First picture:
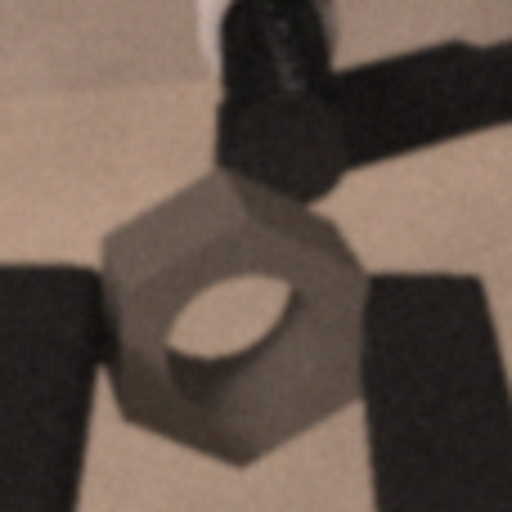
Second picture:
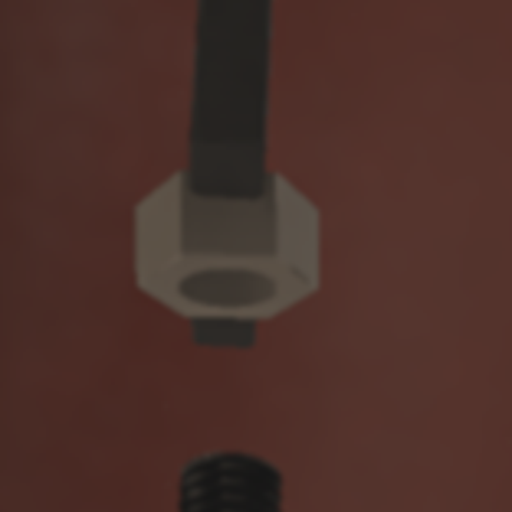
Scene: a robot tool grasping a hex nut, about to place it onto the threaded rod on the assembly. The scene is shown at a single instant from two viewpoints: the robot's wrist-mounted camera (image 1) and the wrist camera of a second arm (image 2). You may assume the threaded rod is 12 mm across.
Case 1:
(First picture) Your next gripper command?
Swing the hex nut's rear end 11 degrees left and 4 degrees toward the camera, pivoting on its leading end. Shift the hex nut 7.7 mm right. Then guide it straight on.
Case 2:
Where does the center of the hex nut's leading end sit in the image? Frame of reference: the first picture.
(216, 289)
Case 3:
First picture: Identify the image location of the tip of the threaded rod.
(290, 153)
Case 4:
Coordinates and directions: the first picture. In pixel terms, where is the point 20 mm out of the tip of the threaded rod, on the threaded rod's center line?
(303, 235)
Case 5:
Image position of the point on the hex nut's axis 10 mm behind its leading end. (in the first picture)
(244, 346)
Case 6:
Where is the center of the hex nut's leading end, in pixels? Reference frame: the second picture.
(228, 288)
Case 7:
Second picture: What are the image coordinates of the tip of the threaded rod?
(231, 473)
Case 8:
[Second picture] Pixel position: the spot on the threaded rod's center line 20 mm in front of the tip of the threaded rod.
(237, 317)
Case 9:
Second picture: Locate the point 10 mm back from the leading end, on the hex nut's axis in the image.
(227, 209)
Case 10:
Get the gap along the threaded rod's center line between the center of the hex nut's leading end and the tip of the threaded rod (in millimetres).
28.7 mm
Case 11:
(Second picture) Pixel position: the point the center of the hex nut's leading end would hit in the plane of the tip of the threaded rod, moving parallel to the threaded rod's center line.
(220, 502)
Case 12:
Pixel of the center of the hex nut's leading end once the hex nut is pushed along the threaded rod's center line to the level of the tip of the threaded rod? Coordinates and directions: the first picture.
(208, 164)
